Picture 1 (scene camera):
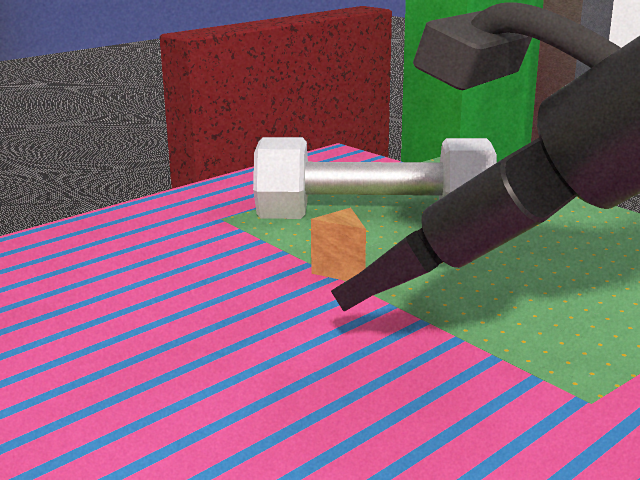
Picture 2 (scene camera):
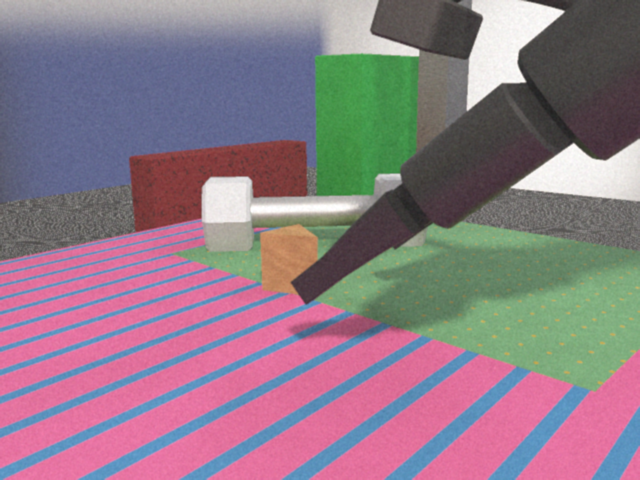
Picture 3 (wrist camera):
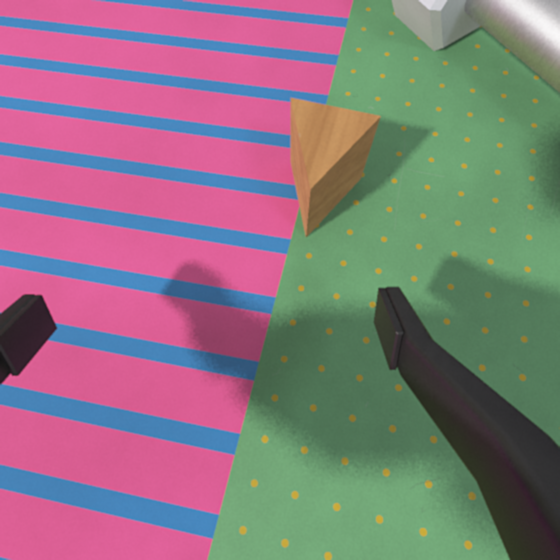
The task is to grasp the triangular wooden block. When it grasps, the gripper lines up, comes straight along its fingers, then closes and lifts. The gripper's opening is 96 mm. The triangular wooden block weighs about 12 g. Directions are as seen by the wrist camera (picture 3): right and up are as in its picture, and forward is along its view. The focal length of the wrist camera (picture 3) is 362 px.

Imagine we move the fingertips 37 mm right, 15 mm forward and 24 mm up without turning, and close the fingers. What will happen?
The fingers miss it, and close on air.

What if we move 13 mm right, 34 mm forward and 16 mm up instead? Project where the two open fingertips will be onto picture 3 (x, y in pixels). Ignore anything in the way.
[138, 263] and [385, 257]
